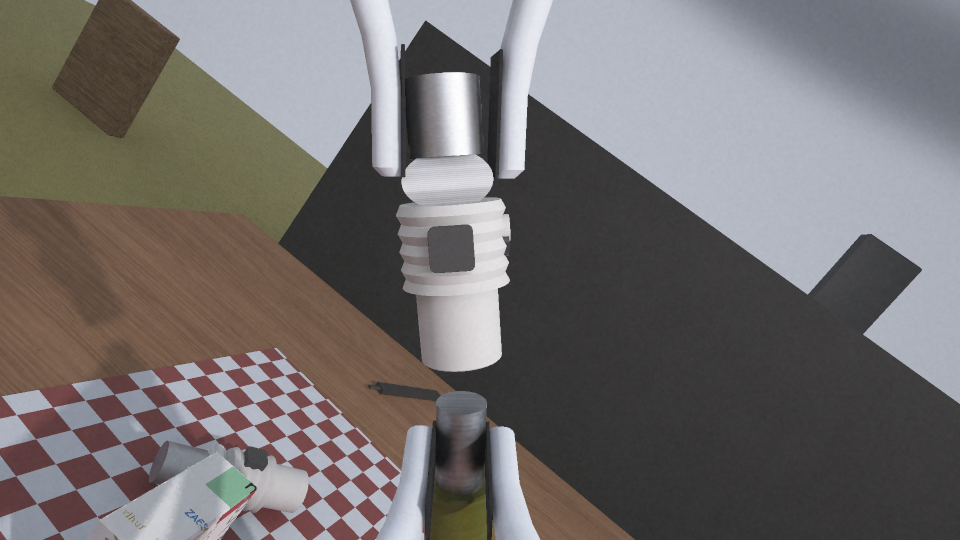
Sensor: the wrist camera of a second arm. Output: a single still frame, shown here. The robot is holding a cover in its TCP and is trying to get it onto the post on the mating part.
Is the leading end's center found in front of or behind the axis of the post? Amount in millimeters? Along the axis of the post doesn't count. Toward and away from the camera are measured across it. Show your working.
Leading end at (461, 357), post at (461, 402)
Gap along the axis ≈ 10.2 mm
Pushed straight on, it lands at (461, 395)
Its miss has a component of 6.8 px away from the viewer
Scale that way ≈ 1.85 px/mm
Offset = 6.8 / 1.85 = 3.7 mm
Answer: Behind, 3.7 mm
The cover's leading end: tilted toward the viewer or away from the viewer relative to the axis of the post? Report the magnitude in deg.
Toward, 3 degrees
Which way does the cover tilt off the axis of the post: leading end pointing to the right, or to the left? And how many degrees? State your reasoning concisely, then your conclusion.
Leading end at (461, 357)
50 mm back along its center line: (446, 150)
If it were straight, that would be at (466, 149)
The difference has a component of 20.3 px to the left
At about 4.4 px/mm, that's 20.3 / 4.4 = 4.6 mm
Its tail end leans asin(4.6 / 50) = 5° that way, so its leading end points to the right
Answer: Right, 5 degrees
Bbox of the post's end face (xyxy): [436, 391, 486, 414]
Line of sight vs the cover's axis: 70 degrees
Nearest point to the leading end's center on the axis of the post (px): (462, 363)
